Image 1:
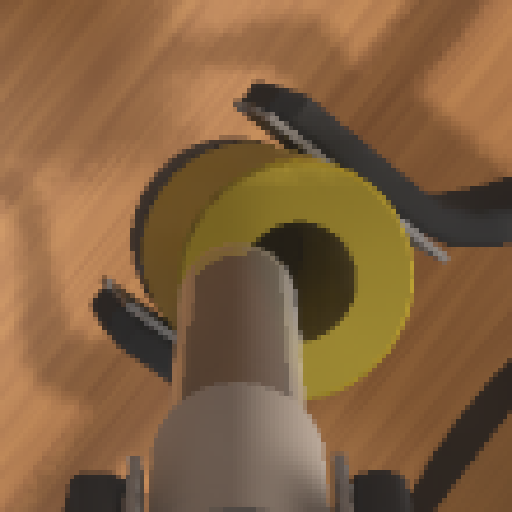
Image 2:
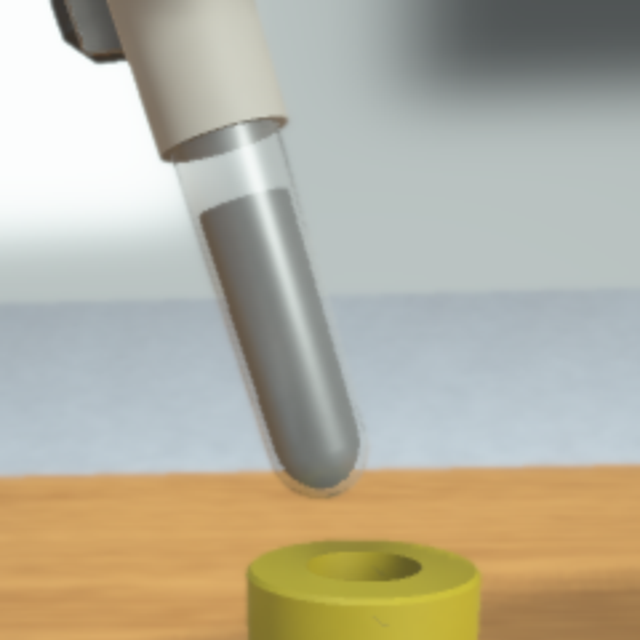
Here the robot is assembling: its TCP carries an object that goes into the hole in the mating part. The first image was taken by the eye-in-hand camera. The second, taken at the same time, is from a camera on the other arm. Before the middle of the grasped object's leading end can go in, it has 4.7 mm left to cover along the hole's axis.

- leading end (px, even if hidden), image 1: (237, 280)
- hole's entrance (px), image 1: (297, 282)
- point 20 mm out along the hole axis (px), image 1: (365, 327)
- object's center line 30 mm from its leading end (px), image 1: (237, 476)
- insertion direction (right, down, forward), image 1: [-0.19, -0.20, 0.96]
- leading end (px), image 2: (333, 495)
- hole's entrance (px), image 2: (363, 565)
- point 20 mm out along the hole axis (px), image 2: (368, 305)
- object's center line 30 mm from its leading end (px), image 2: (215, 111)
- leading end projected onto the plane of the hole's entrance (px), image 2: (332, 549)
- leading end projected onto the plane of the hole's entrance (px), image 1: (225, 271)
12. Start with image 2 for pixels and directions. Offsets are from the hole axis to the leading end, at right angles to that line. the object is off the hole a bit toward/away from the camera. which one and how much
away, 5.2 mm
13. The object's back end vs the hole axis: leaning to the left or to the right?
left
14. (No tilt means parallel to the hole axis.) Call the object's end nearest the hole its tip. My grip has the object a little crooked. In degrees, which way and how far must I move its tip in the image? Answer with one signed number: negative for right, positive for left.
17°
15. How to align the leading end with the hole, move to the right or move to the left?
right
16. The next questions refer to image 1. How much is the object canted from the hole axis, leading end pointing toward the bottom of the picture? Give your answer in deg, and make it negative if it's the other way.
-14
